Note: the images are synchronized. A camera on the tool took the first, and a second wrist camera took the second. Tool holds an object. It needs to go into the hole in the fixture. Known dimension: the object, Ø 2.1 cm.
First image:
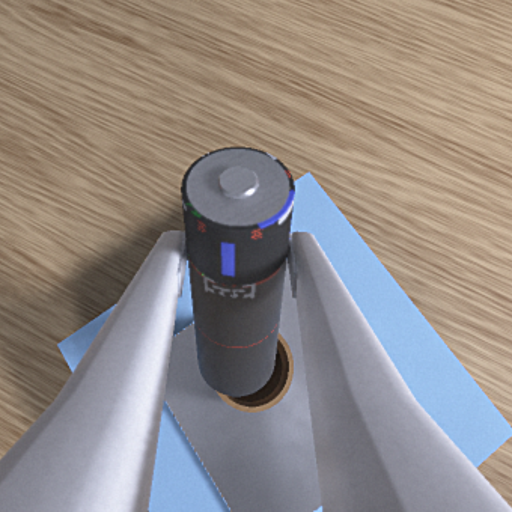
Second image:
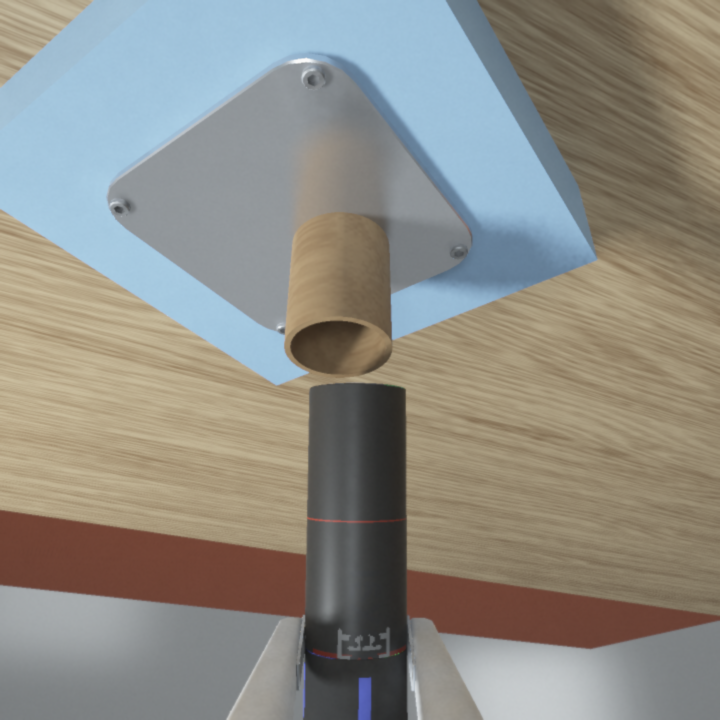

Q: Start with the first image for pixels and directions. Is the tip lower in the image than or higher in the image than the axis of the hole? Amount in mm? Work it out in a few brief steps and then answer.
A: Tip at x=236, y=358, hole at x=251, y=365
Gap along the axis ≈ 8.8 mm
Pushed straight in, it lands at x=236, y=358
Its miss has a component of 7.5 px up in the image
Scale that way ≈ 3.74 px/mm
Offset = 7.5 / 3.74 = 2.0 mm
Final answer: Higher, 2.0 mm
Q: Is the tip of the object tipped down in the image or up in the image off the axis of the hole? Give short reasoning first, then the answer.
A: Tip at x=236, y=358
50 mm back along its center line: x=237, y=249
If it were straight, that would be at x=236, y=353
The difference has a component of 106.9 px up in the image
At about 5.19 px/mm, that's 106.9 / 5.19 = 20.6 mm
Its tail end leans asin(20.6 / 50) = 24° that way, so its tip points down in the image
Final answer: Down
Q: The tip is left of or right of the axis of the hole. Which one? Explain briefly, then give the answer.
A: Tip at x=236, y=358, hole at x=251, y=365
Gap along the axis ≈ 8.8 mm
Pushed straight in, it lands at x=236, y=358
Its miss has a component of 15.2 px left
Scale that way ≈ 3.49 px/mm
Offset = 15.2 / 3.49 = 4.4 mm
Final answer: Left
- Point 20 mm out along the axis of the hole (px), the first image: x=253, y=365
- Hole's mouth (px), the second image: x=338, y=349
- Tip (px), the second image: x=357, y=387
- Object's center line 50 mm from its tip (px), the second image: x=356, y=629
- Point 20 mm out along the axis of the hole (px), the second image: x=336, y=429
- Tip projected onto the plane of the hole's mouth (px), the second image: x=357, y=354
